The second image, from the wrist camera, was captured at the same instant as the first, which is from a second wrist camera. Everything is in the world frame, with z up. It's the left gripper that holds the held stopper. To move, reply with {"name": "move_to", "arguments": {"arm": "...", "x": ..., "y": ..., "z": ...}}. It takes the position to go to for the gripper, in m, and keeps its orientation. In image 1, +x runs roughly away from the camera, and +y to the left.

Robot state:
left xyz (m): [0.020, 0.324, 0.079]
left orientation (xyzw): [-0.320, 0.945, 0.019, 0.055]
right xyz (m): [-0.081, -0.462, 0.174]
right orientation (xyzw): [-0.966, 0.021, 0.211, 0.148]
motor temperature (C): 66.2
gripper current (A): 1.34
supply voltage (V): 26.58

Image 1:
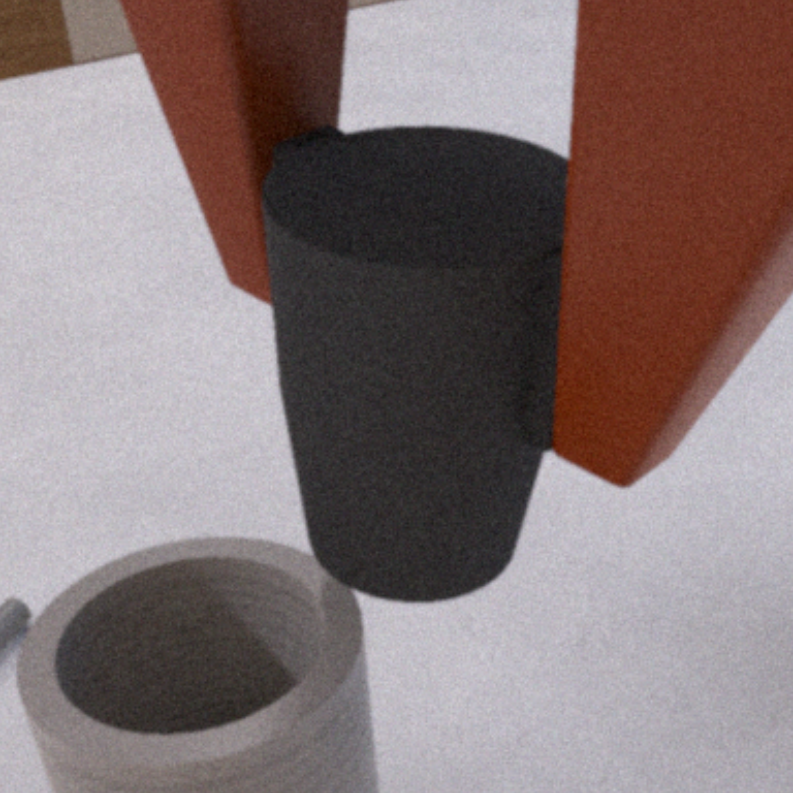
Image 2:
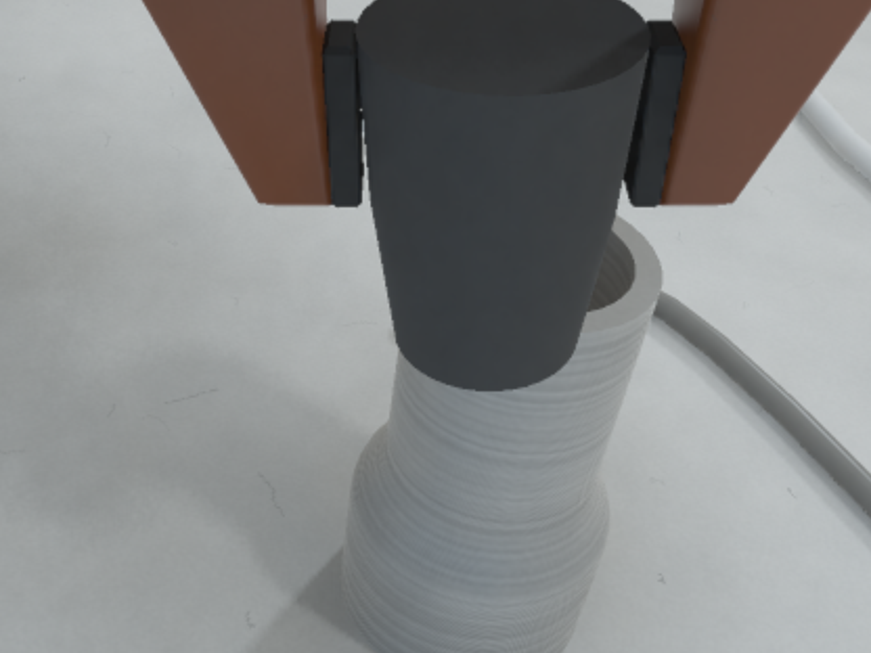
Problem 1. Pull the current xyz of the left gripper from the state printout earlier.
[0.020, 0.324, 0.079]
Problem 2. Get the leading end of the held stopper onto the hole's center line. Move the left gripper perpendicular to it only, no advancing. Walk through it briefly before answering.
Now at [0.020, 0.324, 0.079]
Move by [-0.006, 0.019, 0.000]
x: 0.020 - 0.006 = 0.014
y: 0.324 + 0.019 = 0.343
z: 0.079 + 0.000 = 0.079
=> {"name": "move_to", "arguments": {"arm": "left", "x": 0.014, "y": 0.343, "z": 0.079}}
